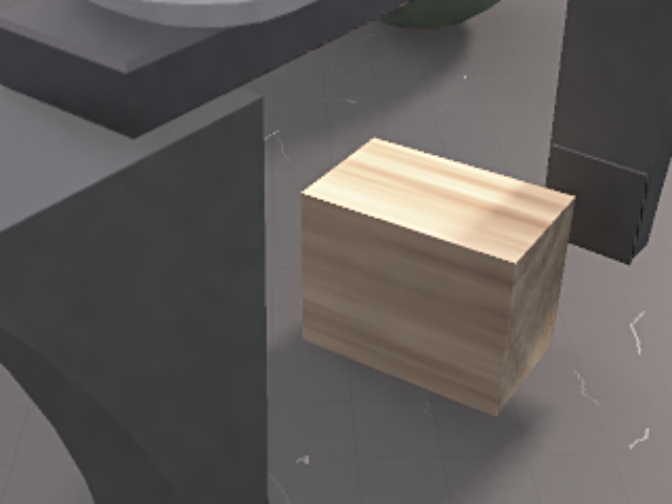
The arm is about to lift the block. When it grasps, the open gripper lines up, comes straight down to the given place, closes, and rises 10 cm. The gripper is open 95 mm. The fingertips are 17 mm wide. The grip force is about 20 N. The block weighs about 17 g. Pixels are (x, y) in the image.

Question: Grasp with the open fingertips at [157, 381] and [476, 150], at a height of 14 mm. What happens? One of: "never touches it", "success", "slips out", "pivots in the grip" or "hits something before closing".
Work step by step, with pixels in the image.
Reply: Way in: clear.
The fingers overlap it by 17 mm from their tips.
Width at the pads: 23 mm
Once gripped, the pads press on it head-on.
Weight: about 17 g
Center of mass: [432, 271], 16 mm horizontally from the middle of where it's gripped
The pads can hold that.
Answer: success
